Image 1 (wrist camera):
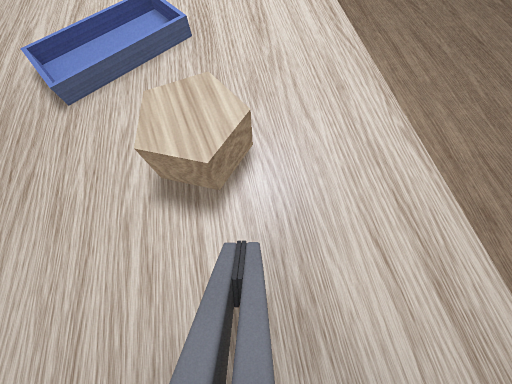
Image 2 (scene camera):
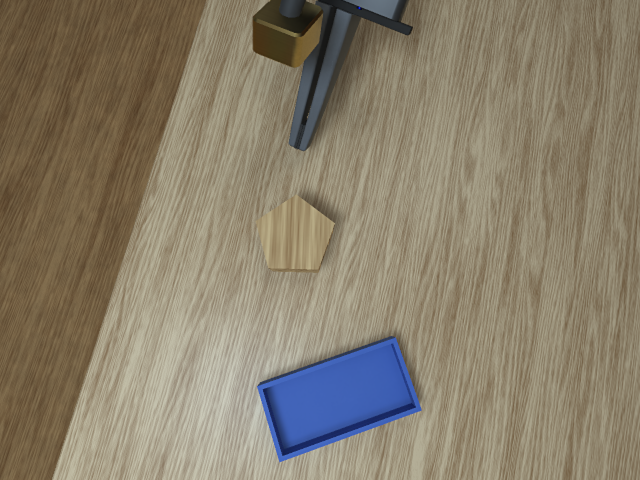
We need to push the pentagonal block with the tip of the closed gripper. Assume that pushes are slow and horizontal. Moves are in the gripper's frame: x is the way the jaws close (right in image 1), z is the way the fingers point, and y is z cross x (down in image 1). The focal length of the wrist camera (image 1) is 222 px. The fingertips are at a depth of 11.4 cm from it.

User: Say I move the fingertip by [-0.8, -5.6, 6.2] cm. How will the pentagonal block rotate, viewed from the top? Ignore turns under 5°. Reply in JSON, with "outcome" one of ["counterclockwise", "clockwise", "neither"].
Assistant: {"outcome": "counterclockwise"}

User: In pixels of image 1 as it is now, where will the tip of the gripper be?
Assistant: [234, 124]

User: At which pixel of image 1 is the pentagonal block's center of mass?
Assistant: [197, 133]

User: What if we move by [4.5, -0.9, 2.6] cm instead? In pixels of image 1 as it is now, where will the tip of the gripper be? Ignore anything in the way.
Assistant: [319, 212]

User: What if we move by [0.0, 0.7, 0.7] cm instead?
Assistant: [244, 255]

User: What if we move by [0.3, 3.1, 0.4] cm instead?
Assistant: [249, 290]

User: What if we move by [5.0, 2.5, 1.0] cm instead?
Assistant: [329, 275]

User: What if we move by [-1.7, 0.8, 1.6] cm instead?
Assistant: [215, 247]
